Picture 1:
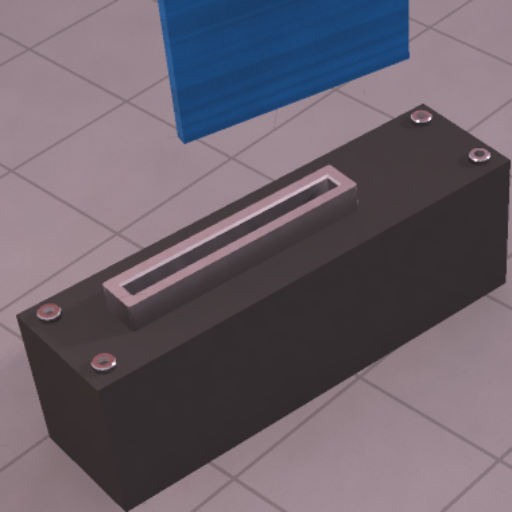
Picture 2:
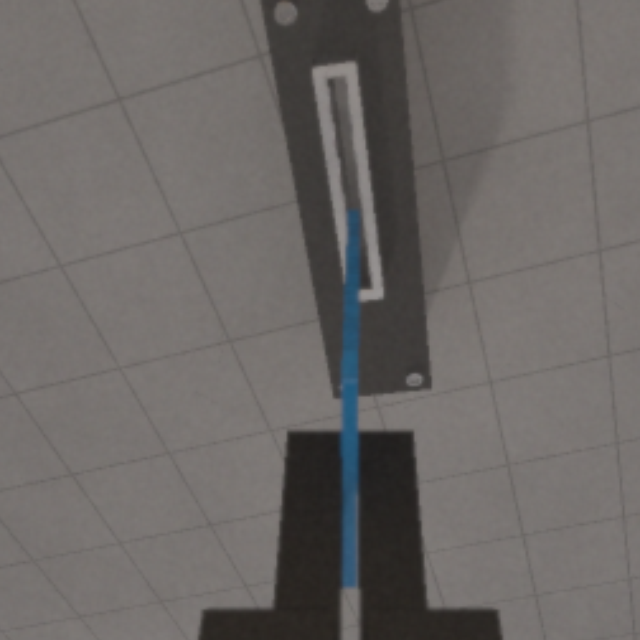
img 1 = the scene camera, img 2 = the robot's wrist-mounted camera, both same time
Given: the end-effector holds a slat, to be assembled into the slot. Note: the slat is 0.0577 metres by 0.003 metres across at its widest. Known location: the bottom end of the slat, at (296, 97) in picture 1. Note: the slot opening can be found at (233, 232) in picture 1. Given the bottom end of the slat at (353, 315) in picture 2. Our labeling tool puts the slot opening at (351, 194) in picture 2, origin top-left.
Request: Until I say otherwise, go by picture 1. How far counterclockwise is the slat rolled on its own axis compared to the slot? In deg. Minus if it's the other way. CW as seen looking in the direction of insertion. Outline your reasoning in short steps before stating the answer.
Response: Across its leading end, its midline runs from (181, 141) to (405, 56)
Matched to the slot, that would run from (190, 149) to (395, 48)
So it's rolled about 8° clockwise
Answer: -8

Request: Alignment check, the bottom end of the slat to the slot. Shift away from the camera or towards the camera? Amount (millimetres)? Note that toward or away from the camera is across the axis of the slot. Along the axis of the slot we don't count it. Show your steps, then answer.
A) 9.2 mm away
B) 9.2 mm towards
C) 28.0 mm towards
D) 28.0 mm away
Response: Picture 1: leading end at (296, 97), slot at (233, 232)
Picture 2: leading end at (353, 315), slot at (351, 194)
Let g be the gap along the axis, d the offset away from picture 1's camera, and s the offset to the right in picture 1
s ≈ 17.3 mm
In picture 1 it looks 27.7 mm out along the axis: 0.79 g + 0.62 d - 0.02 s = 27.7
In picture 2 it looks 0.7 mm across the axis (right is positive): 0.9 d - 0.44 s = 0.7
Solving: g = 28.3 mm, d = 9.2 mm
Answer: B
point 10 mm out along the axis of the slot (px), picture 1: (229, 197)
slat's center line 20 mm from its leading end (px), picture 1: (290, 16)
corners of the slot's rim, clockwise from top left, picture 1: (121, 284), (327, 175), (338, 184), (132, 293)
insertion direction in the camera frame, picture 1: [0.01, 0.66, 0.75]
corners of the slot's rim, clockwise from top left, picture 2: (326, 79), (344, 77), (371, 289), (357, 291)
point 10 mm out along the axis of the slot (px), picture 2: (351, 211)
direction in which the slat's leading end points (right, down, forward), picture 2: [0.01, -0.69, 0.73]
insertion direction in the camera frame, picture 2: [0.00, -0.68, 0.73]
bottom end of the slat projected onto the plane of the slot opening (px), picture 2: (353, 260)
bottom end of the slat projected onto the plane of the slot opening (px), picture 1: (305, 201)
